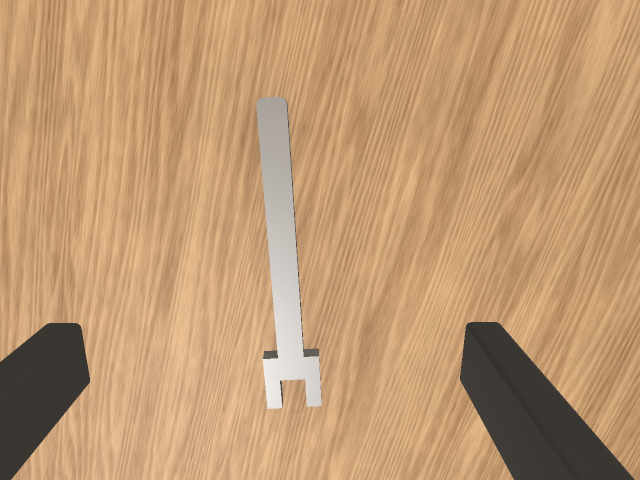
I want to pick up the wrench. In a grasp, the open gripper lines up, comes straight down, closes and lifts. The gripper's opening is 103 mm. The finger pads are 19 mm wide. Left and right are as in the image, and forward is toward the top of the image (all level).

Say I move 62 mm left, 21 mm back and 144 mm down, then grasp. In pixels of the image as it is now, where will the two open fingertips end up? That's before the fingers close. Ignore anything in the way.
[105, 256] and [277, 256]

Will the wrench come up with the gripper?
No.
